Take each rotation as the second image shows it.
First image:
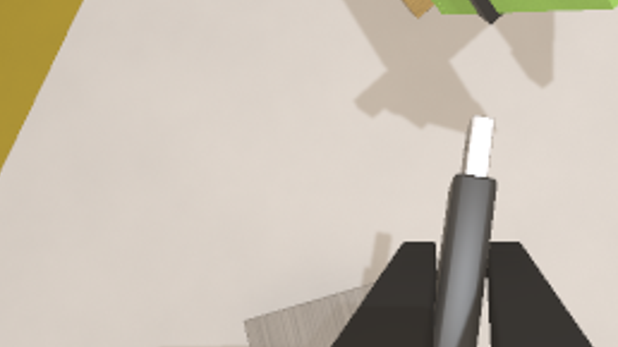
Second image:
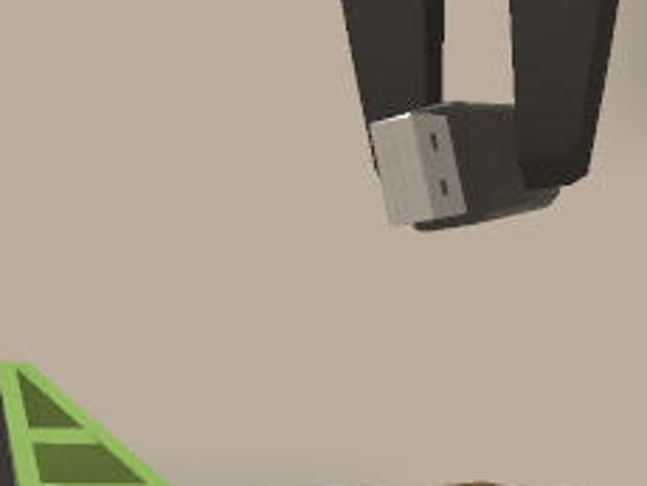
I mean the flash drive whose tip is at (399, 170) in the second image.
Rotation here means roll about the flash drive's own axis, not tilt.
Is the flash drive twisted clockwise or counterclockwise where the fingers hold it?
counterclockwise
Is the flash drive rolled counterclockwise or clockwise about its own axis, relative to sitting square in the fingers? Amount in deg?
counterclockwise, 5.1 deg
